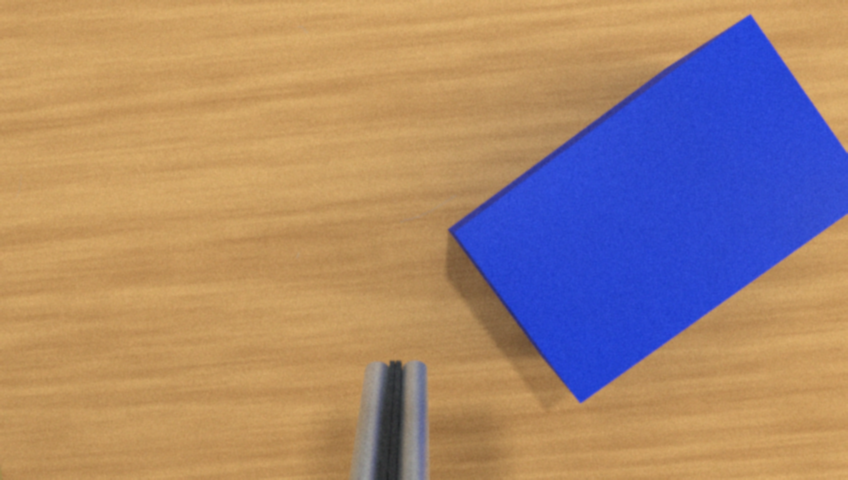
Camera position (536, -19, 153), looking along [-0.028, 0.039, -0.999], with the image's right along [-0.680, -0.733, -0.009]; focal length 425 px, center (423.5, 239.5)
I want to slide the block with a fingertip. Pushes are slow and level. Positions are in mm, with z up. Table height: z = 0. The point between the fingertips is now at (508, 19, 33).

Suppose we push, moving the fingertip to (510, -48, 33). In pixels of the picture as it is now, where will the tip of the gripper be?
(568, 216)

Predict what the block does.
It slides, and turns clockwise by about 15° (seen from above).
